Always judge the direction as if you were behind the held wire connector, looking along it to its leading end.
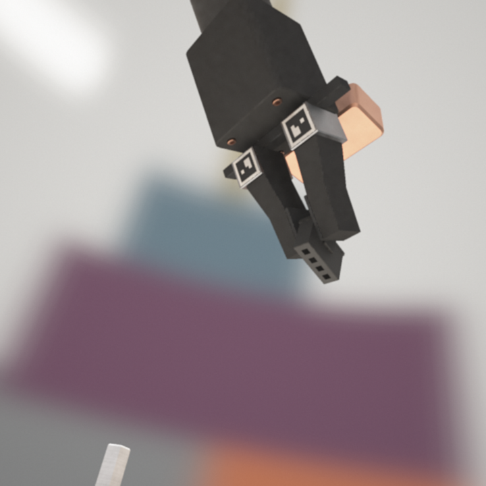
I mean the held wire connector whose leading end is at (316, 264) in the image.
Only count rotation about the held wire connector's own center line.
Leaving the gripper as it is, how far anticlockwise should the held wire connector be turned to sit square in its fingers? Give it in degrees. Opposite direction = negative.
-8

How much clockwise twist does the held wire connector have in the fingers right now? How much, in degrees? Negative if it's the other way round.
-8
